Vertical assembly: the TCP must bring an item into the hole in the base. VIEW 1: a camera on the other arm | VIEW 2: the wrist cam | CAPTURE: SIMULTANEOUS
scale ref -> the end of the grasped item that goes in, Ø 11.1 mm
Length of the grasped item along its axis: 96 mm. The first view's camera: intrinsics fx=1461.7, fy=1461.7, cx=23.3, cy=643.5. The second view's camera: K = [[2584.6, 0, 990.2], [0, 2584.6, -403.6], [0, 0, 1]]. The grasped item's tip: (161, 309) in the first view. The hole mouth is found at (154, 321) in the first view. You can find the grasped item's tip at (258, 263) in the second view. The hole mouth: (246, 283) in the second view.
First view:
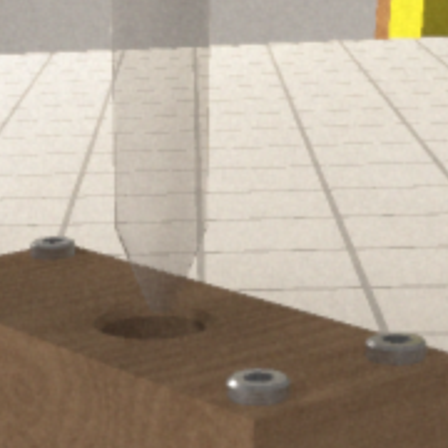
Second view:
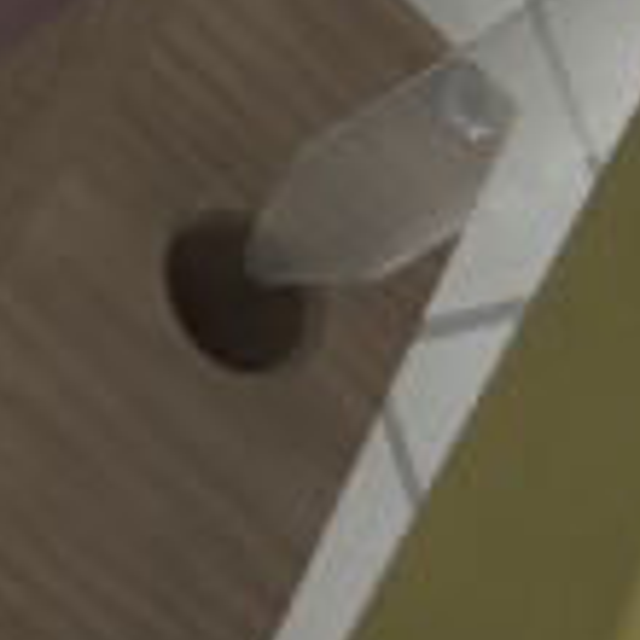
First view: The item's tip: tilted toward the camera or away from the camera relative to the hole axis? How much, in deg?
0°
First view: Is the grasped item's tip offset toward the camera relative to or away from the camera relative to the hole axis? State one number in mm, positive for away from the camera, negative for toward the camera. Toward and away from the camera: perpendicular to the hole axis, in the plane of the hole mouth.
-0.2
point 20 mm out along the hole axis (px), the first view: (152, 153)
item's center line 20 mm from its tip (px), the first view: (160, 139)
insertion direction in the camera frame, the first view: [0.05, 0.88, 0.47]
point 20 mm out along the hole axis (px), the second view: (426, 174)
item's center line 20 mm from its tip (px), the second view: (438, 152)
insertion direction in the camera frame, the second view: [-0.76, 0.50, 0.41]
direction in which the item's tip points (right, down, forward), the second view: [-0.76, 0.50, 0.41]
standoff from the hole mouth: 1.6 mm
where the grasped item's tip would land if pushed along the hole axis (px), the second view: (244, 271)
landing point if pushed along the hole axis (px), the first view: (161, 322)
